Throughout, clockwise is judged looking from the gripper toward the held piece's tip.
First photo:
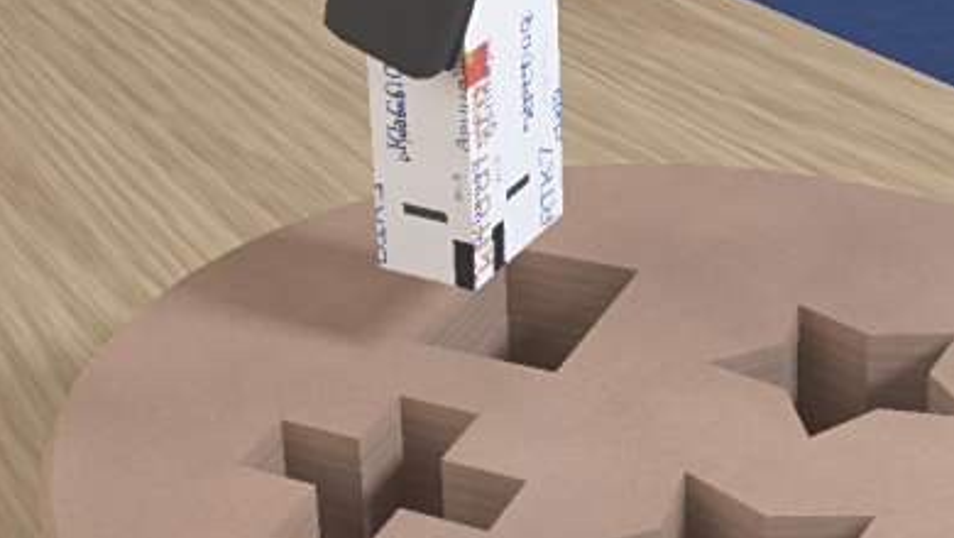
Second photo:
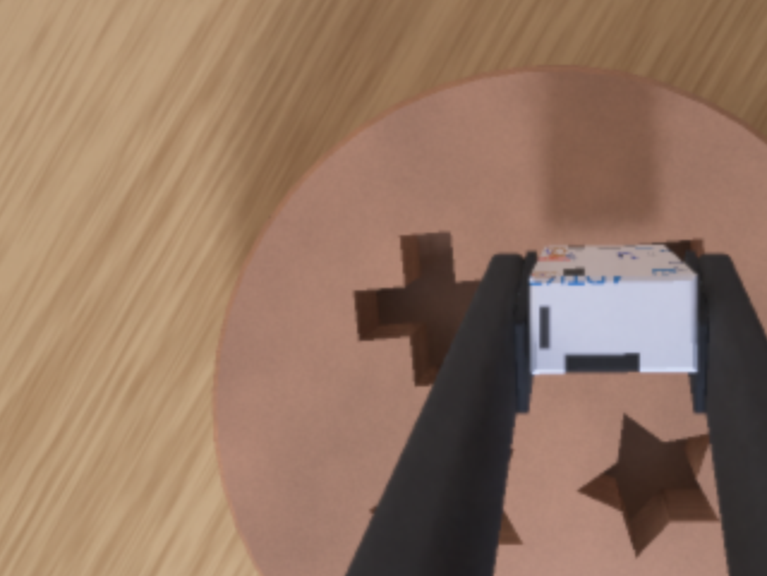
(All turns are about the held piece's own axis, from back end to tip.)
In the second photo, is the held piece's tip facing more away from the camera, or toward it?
Away
